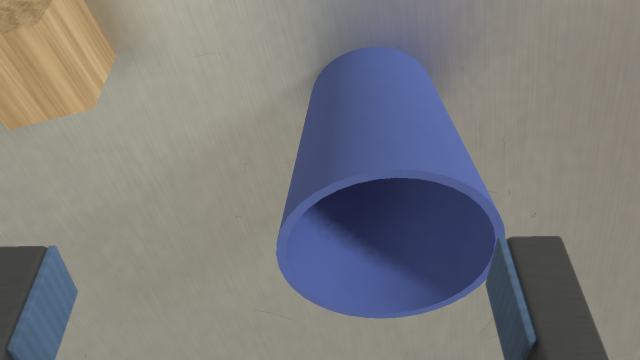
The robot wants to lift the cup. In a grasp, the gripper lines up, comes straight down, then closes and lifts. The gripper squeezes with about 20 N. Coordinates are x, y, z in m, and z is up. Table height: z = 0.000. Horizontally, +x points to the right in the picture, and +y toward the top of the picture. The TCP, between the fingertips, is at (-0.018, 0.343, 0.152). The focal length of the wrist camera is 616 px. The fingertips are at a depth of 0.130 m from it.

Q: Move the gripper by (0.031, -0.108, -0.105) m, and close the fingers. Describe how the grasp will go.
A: It slips out as the fingers close.

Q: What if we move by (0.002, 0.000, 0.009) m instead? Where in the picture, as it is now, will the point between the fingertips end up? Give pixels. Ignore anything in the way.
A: (287, 299)

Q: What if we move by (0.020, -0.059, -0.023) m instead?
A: (357, 328)

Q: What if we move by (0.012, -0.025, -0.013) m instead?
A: (331, 288)

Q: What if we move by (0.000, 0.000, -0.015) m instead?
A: (281, 214)
